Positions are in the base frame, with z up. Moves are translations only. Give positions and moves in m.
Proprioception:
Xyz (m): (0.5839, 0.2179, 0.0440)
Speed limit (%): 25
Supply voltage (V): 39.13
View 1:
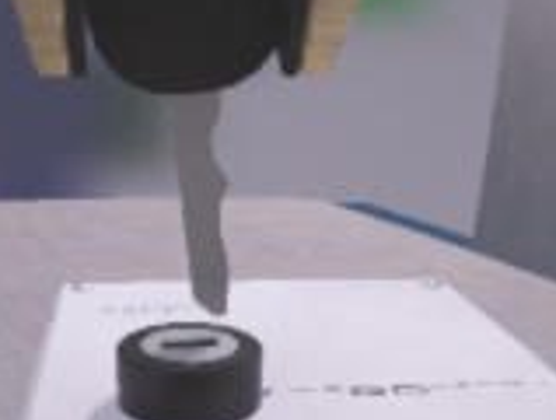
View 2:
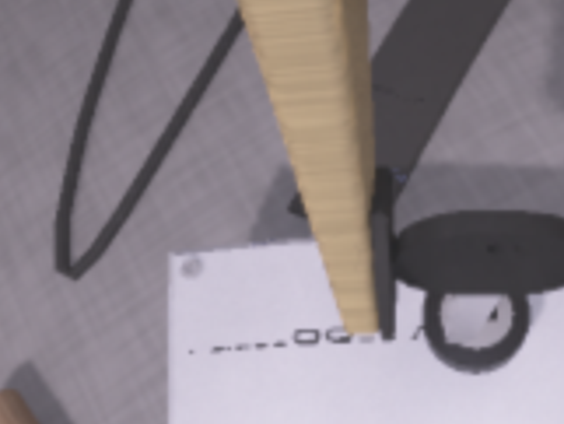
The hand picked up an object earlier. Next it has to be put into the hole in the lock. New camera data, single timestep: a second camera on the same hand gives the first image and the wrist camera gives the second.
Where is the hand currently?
(0.5839, 0.2179, 0.0440)
